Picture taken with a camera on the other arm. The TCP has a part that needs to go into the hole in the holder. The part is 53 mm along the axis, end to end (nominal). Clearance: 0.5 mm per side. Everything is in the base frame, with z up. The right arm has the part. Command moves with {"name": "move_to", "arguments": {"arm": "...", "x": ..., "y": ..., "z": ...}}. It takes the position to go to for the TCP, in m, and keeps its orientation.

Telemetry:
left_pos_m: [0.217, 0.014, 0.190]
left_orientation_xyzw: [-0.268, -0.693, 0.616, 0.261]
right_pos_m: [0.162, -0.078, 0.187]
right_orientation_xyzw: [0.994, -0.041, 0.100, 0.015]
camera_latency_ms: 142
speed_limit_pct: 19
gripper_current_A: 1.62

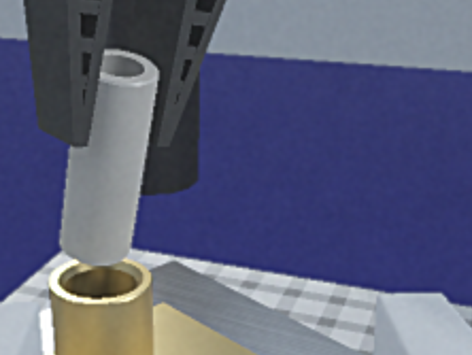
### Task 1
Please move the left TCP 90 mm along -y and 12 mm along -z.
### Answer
{"name": "move_to", "arguments": {"arm": "left", "x": 0.217, "y": -0.076, "z": 0.178}}
